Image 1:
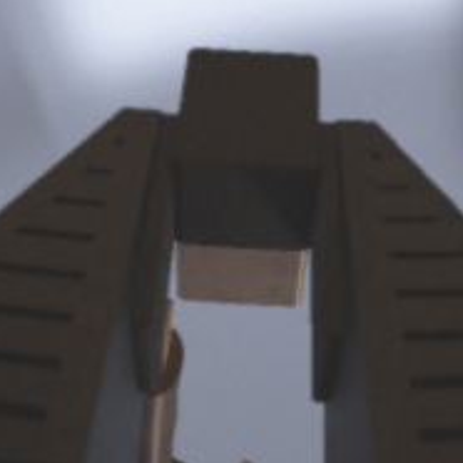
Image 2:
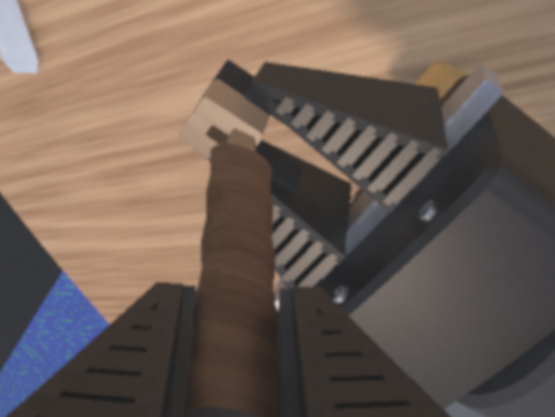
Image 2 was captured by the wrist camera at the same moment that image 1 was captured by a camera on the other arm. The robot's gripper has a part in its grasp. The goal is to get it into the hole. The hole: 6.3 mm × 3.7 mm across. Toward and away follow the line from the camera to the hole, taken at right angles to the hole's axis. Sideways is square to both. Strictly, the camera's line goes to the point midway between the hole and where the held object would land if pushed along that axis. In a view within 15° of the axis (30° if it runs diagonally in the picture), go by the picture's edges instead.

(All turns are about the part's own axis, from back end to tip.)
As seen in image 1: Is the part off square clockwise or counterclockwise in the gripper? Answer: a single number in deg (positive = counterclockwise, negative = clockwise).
26

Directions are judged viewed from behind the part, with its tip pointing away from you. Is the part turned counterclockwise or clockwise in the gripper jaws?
Clockwise

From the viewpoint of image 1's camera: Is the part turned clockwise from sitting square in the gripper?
No
